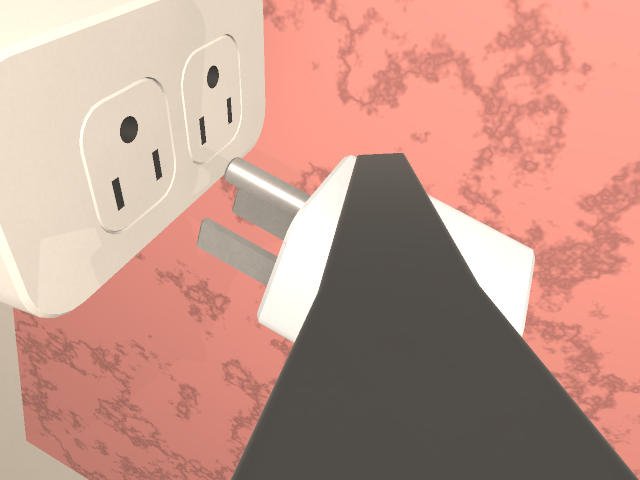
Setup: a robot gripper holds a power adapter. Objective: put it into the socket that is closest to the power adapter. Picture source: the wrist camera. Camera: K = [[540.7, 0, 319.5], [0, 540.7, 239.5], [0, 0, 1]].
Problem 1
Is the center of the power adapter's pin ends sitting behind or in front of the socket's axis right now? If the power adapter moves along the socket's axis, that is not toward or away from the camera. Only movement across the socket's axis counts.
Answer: in front
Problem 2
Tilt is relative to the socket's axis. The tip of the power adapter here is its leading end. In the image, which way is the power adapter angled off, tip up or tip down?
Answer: Tip up
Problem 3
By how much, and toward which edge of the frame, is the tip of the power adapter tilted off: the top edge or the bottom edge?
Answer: 13° toward the top edge
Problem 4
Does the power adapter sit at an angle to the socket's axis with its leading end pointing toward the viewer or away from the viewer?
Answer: toward
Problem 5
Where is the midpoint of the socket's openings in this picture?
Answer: [134, 156]
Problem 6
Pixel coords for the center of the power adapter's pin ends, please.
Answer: [224, 193]
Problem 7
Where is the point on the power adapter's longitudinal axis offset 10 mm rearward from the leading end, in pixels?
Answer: [271, 219]
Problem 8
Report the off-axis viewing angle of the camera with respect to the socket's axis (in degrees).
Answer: 54°
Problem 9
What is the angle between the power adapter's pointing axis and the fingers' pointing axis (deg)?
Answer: 72°
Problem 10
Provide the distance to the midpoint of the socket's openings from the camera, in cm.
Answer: 11.5 cm
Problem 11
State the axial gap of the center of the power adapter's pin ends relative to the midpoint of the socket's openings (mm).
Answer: 22.7 mm
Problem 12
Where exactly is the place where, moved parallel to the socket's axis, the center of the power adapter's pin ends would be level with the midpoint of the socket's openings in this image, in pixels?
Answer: [121, 165]
